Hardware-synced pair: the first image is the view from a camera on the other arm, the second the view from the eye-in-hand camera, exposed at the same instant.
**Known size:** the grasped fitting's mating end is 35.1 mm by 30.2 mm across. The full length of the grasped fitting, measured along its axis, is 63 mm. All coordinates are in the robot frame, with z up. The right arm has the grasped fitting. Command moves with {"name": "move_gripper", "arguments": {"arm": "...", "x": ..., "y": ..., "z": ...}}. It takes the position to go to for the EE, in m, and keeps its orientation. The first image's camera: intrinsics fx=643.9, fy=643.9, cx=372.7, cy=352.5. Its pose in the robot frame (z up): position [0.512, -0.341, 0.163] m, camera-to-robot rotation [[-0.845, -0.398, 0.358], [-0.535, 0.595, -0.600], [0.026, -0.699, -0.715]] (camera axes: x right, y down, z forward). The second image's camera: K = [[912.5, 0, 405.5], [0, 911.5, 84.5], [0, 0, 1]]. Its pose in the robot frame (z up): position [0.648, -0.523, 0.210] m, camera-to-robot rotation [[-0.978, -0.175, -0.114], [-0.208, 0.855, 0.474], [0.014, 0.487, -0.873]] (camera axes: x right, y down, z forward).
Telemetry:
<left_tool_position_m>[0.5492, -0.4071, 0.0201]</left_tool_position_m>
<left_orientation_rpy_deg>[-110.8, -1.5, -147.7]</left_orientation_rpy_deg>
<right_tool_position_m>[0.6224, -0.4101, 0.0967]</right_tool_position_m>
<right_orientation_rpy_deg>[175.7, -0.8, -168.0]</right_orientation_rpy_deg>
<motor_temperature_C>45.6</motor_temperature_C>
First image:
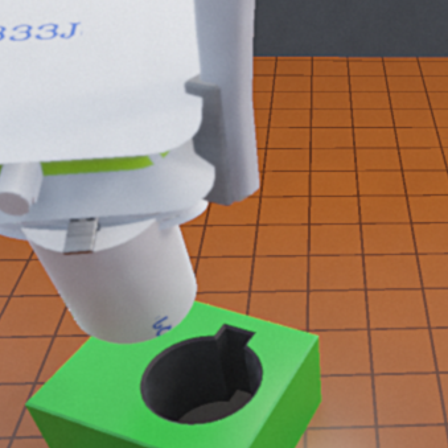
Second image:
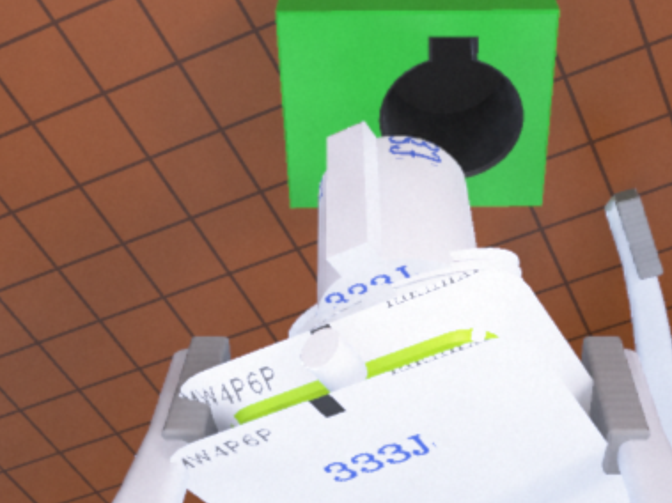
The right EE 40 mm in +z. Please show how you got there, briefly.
Now at [0.6224, -0.4101, 0.0967]
Move by [0.0000, 0.0000, 0.0400]
x: 0.6224 + 0.0000 = 0.6224
y: -0.4101 + 0.0000 = -0.4101
z: 0.0967 + 0.0400 = 0.1367
Answer: {"name": "move_gripper", "arguments": {"arm": "right", "x": 0.6224, "y": -0.4101, "z": 0.1367}}

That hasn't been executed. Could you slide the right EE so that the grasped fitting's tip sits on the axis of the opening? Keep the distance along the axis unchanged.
{"name": "move_gripper", "arguments": {"arm": "right", "x": 0.6093, "y": -0.4139, "z": 0.0967}}
